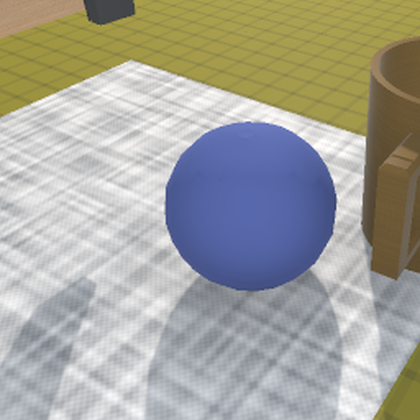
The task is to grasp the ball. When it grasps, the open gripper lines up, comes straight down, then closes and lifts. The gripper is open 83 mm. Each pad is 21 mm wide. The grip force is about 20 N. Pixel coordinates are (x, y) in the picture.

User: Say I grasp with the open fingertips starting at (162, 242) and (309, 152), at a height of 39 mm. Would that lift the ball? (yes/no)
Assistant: yes
